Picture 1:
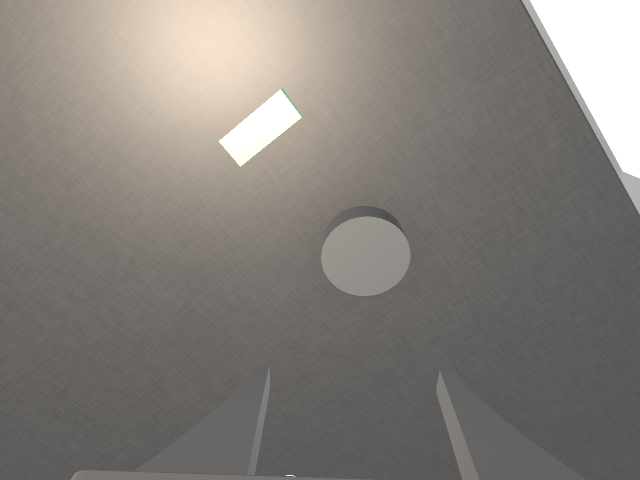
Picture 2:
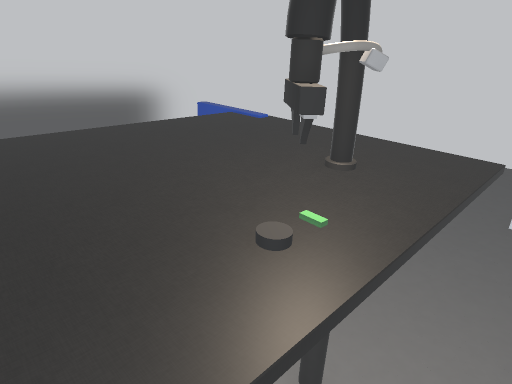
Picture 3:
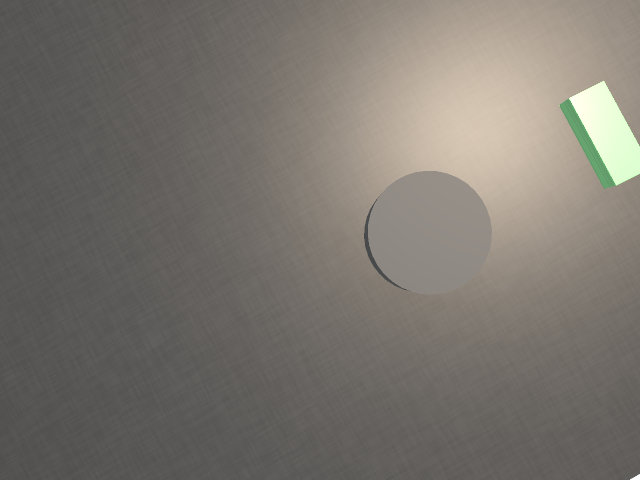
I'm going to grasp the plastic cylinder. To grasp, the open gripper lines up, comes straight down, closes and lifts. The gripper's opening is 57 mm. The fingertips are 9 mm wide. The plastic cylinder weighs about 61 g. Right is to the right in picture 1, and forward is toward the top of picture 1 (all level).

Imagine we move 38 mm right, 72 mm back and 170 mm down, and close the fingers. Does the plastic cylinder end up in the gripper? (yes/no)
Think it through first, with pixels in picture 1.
Open fingertips: (351, 293) and (424, 295)
Their height above the table: 5 mm
Way in: clear.
Between the pads: nothing. They close 4 mm to the side of it.
Answer: no

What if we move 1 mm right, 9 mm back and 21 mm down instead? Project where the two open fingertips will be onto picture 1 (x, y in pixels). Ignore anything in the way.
(281, 356) and (425, 360)

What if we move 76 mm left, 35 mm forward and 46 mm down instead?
(96, 227) and (233, 230)

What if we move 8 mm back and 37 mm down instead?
(282, 327) and (415, 331)

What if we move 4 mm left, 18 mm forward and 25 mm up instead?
(239, 390) and (454, 396)

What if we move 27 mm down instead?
(277, 327) and (420, 330)

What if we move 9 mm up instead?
(266, 394) and (444, 399)

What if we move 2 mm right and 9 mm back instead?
(277, 394) and (441, 399)

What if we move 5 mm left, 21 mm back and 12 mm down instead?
(262, 395) and (409, 399)
